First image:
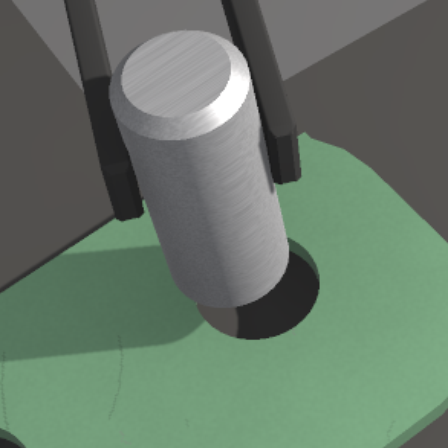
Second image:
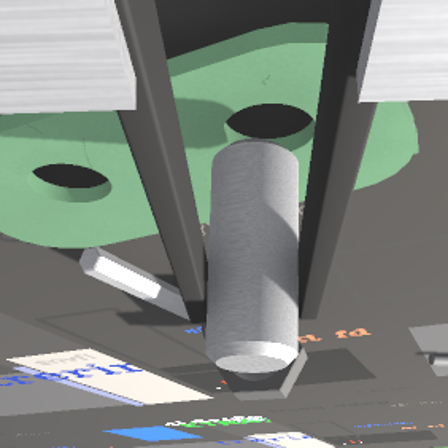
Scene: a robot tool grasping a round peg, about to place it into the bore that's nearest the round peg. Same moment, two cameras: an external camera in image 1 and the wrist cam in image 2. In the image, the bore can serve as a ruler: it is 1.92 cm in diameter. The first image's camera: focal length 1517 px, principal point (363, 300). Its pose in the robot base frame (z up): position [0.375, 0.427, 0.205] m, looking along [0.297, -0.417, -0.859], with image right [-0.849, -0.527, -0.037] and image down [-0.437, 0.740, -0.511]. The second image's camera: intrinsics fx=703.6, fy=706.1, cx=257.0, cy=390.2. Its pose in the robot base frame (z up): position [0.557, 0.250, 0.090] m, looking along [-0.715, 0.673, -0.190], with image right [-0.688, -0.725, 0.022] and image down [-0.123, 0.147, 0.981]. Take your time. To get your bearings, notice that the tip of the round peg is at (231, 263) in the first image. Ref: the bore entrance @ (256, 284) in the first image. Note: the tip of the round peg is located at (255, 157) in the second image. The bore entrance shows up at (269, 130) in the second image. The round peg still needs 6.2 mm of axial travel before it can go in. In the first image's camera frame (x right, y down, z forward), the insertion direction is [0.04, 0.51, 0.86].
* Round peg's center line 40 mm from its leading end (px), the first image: (181, 91)
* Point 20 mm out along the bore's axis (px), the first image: (242, 210)
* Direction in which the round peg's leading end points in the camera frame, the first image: [0.08, 0.52, 0.85]
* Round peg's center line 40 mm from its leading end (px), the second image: (251, 346)
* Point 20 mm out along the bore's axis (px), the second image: (272, 221)
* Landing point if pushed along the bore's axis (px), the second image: (254, 129)
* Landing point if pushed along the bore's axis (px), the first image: (235, 285)

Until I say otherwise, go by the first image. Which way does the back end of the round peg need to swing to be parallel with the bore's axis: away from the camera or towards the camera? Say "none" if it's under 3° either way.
none

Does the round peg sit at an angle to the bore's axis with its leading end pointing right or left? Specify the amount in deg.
Right, 2°

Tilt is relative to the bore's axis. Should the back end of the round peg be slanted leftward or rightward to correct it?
It should be slanted rightward.
